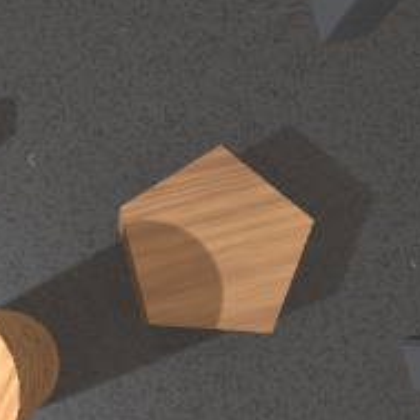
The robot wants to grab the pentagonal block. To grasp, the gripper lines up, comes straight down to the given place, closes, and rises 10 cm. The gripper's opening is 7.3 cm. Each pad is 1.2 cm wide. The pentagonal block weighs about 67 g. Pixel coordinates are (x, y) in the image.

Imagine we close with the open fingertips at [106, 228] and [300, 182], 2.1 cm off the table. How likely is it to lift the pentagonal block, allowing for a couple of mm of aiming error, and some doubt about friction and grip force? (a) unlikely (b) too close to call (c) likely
c
